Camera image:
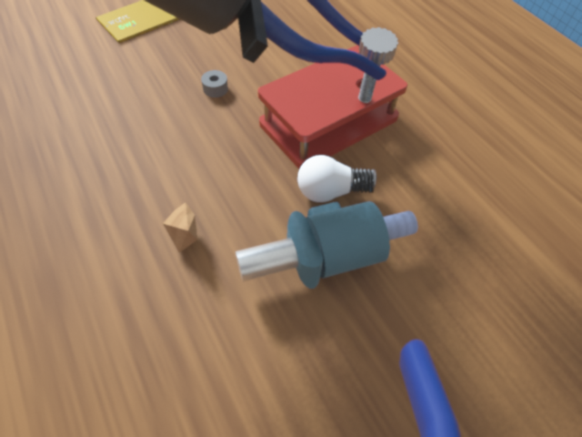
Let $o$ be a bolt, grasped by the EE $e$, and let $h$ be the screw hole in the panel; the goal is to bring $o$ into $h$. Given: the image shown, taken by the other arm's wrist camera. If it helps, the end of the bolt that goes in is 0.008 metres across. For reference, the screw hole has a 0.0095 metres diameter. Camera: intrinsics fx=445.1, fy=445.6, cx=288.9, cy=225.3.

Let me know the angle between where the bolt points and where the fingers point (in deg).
53.3
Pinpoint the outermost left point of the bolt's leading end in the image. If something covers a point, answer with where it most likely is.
(358, 97)
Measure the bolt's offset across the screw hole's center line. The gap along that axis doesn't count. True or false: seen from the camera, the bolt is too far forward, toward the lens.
True
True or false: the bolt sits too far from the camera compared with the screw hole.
False
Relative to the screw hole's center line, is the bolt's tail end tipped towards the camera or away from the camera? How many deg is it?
5.0° towards
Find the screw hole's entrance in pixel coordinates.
(365, 84)
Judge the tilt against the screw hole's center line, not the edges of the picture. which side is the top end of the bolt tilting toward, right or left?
right
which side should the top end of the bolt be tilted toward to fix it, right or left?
left
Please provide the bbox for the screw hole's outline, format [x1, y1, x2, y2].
[357, 79, 372, 89]
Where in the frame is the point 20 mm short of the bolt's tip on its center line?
(371, 72)
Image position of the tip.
(365, 98)
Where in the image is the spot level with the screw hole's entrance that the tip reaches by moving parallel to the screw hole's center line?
(364, 99)
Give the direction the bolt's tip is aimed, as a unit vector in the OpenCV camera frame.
[-0.03, 0.47, 0.88]
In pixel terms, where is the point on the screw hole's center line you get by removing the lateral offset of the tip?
(365, 83)
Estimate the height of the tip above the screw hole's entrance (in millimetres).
0.9
